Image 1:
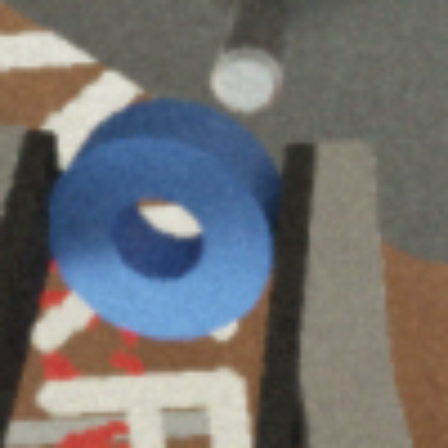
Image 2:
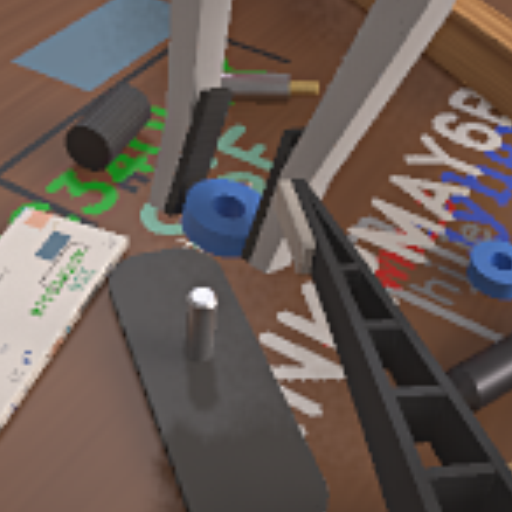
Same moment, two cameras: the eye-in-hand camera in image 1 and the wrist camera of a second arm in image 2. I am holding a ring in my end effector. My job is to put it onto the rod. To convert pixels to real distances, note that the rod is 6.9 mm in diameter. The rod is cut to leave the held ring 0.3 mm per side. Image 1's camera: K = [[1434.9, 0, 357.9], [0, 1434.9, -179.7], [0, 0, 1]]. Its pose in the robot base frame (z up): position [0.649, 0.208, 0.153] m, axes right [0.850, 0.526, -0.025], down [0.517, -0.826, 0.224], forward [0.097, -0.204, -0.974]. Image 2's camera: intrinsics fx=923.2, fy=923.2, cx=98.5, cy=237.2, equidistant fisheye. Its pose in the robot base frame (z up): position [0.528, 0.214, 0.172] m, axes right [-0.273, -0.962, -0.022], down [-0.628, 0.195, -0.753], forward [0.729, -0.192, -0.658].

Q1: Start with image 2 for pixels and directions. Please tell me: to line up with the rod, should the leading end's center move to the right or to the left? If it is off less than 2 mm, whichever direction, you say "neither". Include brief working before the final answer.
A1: Leading end at (222, 228), rod at (202, 295)
Gap along the axis ≈ 21.6 mm
Pushed straight on, it lands at (216, 301)
Its miss has a component of 13.6 px to the right
Scale that way ≈ 4.38 px/mm
Offset = 13.6 / 4.38 = 3.1 mm
=> left
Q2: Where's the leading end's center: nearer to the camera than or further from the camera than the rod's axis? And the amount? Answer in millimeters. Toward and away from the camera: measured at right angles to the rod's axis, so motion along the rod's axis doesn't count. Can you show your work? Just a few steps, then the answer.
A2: Image 2: leading end at (222, 228), rod at (202, 295)
Image 1: leading end at (179, 196), rod at (246, 84)
Let g be the gap along the axis, d the offset away from image 2's camera, and s the offset to the right in image 2
s ≈ 3.1 mm
In image 2 it looks 14.3 mm out along the axis: 0.71 g + 0.7 d - 0.01 s = 14.3
In image 1 it looks -3.2 mm across the axis (right is positive): 0.74 d - 0.67 s = -3.2
Solving: g = 21.7 mm, d = -1.5 mm
=> nearer, 1.5 mm
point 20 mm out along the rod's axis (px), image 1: (222, 181)
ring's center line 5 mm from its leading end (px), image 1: (162, 231)
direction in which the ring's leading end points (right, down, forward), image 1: [0.15, -0.30, 0.94]
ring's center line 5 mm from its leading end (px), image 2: (227, 211)
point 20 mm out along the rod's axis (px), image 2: (207, 229)
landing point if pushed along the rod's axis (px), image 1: (211, 89)
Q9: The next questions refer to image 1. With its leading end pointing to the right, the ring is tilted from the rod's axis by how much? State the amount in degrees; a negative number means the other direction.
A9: 6
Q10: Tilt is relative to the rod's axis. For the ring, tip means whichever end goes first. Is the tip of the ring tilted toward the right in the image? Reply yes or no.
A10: yes
